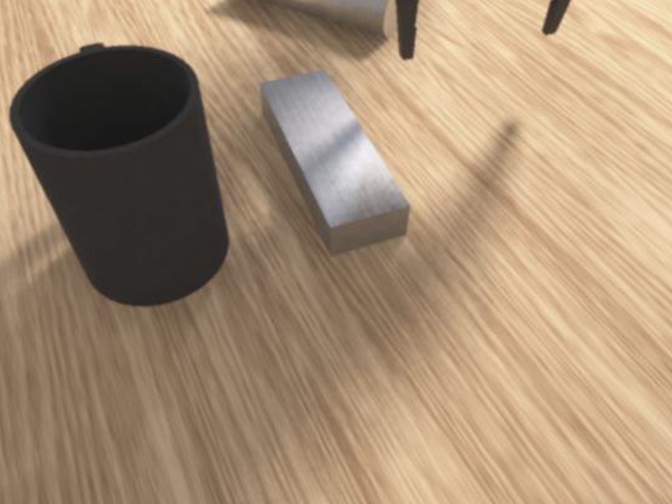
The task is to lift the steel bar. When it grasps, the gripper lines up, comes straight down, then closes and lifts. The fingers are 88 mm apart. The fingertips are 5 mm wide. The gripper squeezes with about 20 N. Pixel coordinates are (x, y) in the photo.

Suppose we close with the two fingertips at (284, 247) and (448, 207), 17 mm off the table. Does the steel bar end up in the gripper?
No
